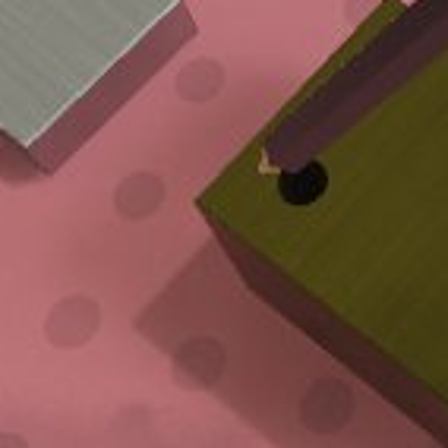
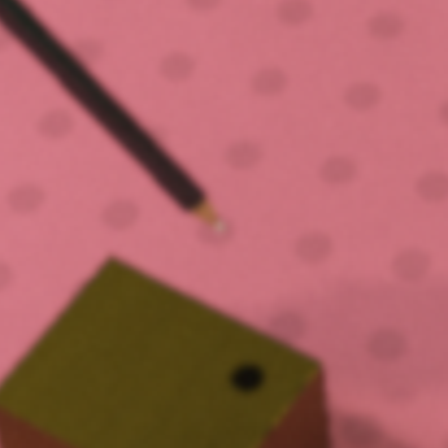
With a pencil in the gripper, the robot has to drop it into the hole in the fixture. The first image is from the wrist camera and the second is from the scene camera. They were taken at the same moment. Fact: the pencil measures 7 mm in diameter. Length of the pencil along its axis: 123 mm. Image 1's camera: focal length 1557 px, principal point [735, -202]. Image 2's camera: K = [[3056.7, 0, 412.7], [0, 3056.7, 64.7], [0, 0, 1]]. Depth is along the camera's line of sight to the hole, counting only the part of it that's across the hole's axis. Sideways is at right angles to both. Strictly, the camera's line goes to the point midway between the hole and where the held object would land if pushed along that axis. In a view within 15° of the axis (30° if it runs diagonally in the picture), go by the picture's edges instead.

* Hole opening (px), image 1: [302, 181]
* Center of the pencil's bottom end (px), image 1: [262, 169]
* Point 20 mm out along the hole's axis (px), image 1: [280, 133]
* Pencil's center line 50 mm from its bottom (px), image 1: [401, 50]
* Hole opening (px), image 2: [247, 378]
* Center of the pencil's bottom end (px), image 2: [222, 229]
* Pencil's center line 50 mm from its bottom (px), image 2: [84, 87]
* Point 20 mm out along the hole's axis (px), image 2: [240, 321]
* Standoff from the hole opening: 36.5 mm
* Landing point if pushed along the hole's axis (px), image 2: [236, 334]
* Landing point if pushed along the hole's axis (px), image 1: [305, 254]
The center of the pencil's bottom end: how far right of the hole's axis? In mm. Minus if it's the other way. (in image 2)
-1.1
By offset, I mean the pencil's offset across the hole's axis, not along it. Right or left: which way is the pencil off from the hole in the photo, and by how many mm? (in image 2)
Left, 1.1 mm
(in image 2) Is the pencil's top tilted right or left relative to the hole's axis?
Left
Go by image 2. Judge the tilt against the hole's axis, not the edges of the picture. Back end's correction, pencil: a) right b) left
a
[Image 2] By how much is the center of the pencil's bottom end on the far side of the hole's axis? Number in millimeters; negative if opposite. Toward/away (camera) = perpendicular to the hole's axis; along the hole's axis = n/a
11.6
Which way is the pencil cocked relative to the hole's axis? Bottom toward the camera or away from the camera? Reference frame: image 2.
Toward
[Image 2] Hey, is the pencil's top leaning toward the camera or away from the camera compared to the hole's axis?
Away
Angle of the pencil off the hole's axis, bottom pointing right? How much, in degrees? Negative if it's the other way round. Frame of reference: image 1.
-22
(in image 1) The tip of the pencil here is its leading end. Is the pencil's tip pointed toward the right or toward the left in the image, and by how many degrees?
Toward the left, 22°
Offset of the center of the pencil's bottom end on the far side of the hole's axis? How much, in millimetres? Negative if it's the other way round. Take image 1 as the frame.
-10.9
